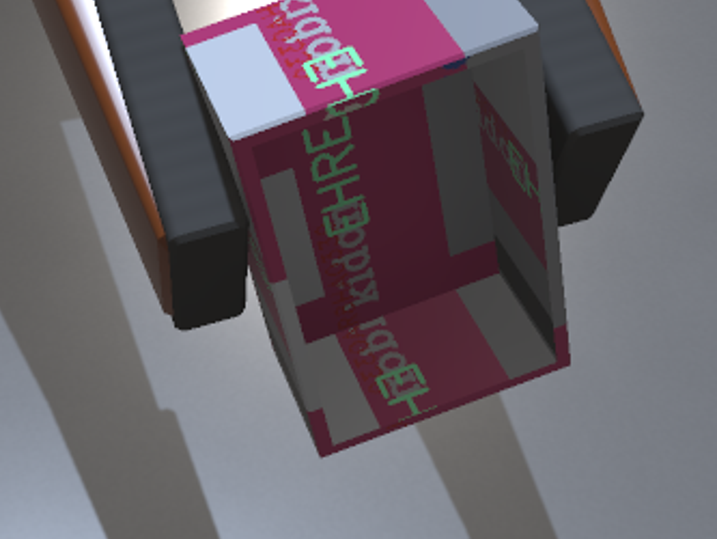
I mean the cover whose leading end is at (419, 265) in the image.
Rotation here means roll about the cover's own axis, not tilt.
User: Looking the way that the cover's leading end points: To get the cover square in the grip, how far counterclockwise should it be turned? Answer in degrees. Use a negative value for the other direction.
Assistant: 6
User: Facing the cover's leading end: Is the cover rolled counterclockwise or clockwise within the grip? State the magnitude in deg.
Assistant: counterclockwise, 6 degrees
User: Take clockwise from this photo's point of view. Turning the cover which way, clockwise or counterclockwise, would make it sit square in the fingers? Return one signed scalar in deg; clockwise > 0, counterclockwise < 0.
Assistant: 6
